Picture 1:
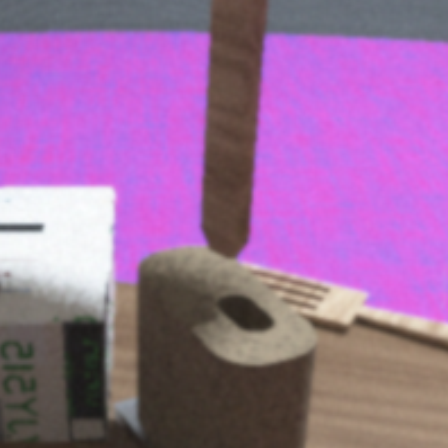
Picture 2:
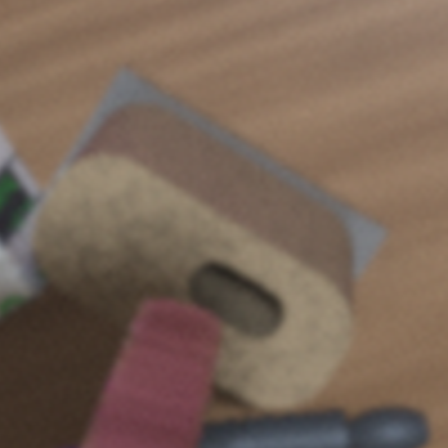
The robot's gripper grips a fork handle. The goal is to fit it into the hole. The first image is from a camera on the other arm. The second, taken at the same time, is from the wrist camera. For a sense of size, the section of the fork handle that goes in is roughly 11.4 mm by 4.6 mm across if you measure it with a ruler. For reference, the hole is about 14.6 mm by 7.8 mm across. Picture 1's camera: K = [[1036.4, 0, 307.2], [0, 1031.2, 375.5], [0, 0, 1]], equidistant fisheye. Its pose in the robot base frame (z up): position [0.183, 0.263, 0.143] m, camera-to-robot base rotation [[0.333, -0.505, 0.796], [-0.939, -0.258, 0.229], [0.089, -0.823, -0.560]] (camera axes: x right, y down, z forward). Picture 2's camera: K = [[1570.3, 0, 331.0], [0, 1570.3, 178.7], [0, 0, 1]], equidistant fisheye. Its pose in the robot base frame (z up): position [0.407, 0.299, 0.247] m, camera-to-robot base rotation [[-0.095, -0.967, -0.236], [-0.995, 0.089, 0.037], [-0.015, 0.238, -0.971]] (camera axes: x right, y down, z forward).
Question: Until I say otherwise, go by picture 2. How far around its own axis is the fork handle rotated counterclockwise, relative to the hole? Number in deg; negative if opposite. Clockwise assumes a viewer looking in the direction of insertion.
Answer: 16
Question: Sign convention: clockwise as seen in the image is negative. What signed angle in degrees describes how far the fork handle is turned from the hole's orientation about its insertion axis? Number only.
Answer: 16
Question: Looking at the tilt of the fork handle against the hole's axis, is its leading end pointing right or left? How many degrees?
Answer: 0 deg
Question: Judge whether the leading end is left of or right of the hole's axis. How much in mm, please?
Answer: Left, 6.3 mm
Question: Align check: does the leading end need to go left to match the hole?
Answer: No
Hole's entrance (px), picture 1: (245, 312)
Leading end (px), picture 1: (223, 252)
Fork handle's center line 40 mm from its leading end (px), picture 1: (236, 47)
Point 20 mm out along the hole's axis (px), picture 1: (251, 218)
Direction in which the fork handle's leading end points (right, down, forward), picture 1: [-0.09, 0.82, 0.56]
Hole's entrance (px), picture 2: (236, 300)
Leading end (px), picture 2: (183, 314)
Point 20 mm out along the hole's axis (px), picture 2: (224, 350)
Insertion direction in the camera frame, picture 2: [0.02, -0.24, 0.97]
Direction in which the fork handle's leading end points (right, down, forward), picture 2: [0.02, -0.24, 0.97]
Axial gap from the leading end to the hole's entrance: 10.6 mm
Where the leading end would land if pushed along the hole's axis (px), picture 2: (191, 289)
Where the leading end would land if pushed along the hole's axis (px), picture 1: (220, 300)
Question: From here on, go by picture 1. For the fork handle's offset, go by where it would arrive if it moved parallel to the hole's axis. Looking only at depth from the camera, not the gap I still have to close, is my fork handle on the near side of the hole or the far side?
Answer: It's on the far side.
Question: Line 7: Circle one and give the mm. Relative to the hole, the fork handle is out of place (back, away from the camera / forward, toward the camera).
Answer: Back, away from the camera, 4.1 mm
